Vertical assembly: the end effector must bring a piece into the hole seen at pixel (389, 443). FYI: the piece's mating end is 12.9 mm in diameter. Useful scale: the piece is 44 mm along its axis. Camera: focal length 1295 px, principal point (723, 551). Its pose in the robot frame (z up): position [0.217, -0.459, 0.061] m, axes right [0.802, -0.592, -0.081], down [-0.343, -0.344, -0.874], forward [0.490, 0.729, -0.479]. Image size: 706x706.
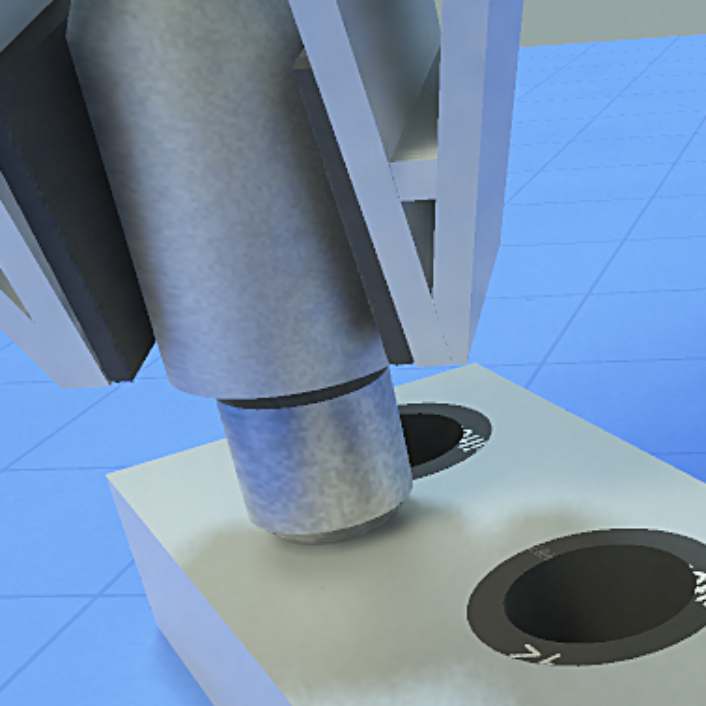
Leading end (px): (336, 517)
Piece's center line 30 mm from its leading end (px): (242, 132)
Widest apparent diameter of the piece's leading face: 116 px
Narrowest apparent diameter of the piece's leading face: 47 px
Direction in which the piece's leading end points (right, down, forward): [0.07, 0.87, 0.48]
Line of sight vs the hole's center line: 68 deg
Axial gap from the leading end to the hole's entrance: 0.2 mm
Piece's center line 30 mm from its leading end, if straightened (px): (239, 133)
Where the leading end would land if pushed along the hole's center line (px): (337, 519)
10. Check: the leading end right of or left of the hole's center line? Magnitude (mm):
Left, 5.6 mm
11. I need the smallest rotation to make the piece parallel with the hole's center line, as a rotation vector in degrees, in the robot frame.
[0, 0, 0]
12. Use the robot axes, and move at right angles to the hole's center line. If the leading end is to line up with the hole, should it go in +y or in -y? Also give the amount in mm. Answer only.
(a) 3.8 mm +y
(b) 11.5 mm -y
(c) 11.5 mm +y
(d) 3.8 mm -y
c
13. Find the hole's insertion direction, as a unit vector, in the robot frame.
[0.00, 0.00, -1.00]
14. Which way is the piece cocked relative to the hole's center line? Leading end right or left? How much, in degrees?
0 deg
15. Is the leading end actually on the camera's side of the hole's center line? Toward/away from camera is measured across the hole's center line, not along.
Yes
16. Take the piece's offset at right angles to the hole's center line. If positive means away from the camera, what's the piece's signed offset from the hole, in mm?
-13.8 mm
